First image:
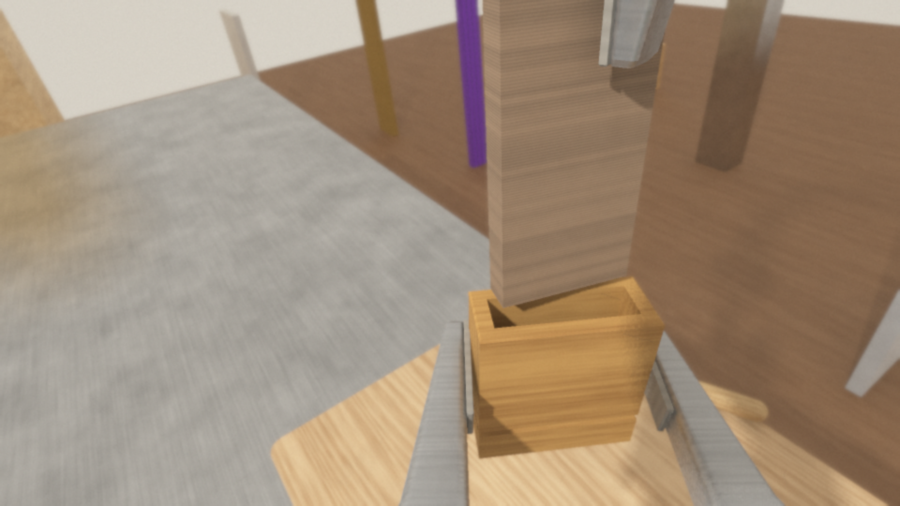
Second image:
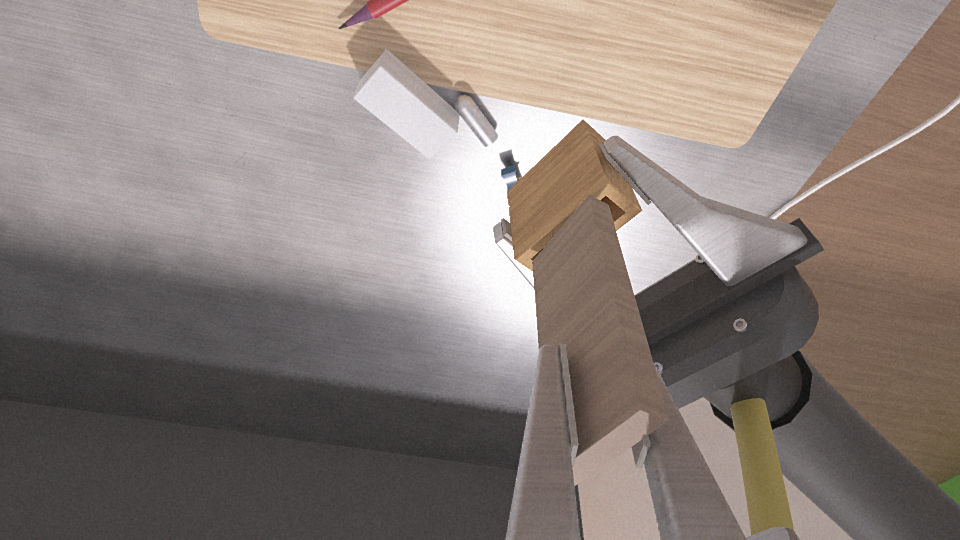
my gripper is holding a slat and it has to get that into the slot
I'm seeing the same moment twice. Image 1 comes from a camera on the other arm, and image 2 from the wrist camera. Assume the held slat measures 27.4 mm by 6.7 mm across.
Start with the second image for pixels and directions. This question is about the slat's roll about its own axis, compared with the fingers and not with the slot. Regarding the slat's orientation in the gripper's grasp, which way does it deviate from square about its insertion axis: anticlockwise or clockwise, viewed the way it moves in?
Clockwise
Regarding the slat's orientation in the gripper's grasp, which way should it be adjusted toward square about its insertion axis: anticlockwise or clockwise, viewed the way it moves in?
Anticlockwise
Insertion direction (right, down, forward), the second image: [-0.03, -0.65, 0.76]
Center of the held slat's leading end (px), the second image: (568, 234)
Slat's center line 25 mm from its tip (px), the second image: (578, 295)
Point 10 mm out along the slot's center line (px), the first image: (567, 267)
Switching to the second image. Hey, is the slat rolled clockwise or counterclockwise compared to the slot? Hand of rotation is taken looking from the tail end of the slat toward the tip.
Counterclockwise
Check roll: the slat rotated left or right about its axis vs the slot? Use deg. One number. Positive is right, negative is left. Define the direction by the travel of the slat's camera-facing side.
-11
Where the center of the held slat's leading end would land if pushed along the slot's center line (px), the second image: (567, 228)
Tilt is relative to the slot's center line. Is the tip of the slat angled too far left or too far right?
Too far right
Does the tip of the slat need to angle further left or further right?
Further left
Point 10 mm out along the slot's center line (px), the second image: (582, 258)
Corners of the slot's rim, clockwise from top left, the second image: (530, 259), (605, 195), (625, 212), (550, 273)
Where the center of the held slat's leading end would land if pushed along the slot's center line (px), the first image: (557, 293)
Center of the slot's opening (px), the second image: (576, 236)
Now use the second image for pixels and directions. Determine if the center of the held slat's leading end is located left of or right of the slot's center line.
Left
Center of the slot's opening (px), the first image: (562, 306)
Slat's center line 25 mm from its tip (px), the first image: (565, 171)
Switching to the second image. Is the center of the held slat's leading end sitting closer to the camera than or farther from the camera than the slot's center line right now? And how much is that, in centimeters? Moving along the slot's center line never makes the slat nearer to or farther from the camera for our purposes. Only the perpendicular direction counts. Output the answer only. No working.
0.4 cm closer
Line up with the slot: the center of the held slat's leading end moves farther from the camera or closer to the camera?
Farther
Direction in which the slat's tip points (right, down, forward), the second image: [0.03, -0.65, 0.76]
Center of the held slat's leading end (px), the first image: (558, 283)
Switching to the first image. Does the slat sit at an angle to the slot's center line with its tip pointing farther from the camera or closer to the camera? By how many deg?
1° closer
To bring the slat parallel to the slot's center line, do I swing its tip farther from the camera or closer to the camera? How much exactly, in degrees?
1° farther
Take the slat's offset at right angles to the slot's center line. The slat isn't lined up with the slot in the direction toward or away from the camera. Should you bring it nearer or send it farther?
Nearer
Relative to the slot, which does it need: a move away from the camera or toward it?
toward
